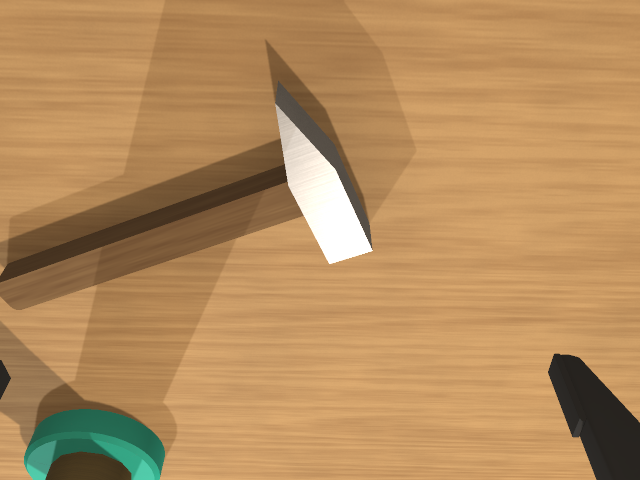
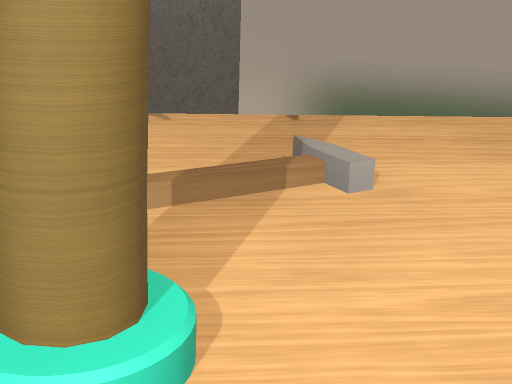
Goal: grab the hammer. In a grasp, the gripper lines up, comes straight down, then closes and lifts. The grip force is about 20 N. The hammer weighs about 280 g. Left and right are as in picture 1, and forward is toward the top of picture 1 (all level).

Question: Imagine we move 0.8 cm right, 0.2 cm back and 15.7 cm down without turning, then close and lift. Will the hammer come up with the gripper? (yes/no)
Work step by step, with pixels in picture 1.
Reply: Open fingertips: (188, 68) and (451, 64)
Their height above the table: 0.5 cm
Way in: clear.
Between the pads: nothing. They close 0.5 cm to the side of it.
Answer: no
